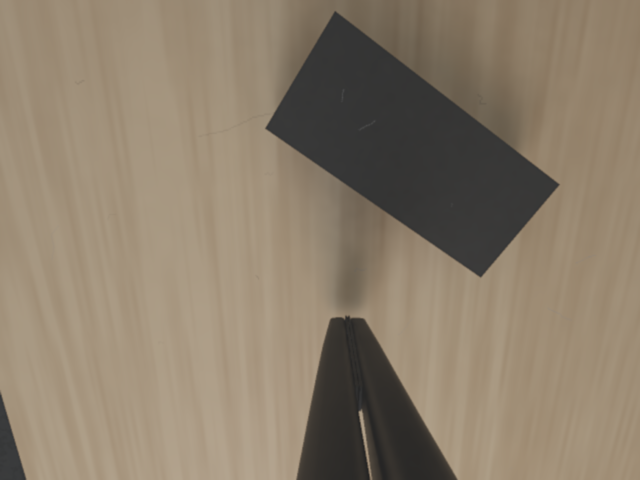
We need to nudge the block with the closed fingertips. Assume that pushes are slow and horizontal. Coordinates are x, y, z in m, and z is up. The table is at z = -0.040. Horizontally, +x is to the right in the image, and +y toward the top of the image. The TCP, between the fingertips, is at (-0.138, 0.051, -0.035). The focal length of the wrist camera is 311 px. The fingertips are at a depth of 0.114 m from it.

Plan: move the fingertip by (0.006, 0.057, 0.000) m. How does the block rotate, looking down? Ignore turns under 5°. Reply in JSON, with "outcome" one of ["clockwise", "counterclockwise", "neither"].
{"outcome": "clockwise"}

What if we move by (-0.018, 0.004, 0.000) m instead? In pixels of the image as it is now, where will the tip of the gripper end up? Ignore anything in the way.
(296, 315)
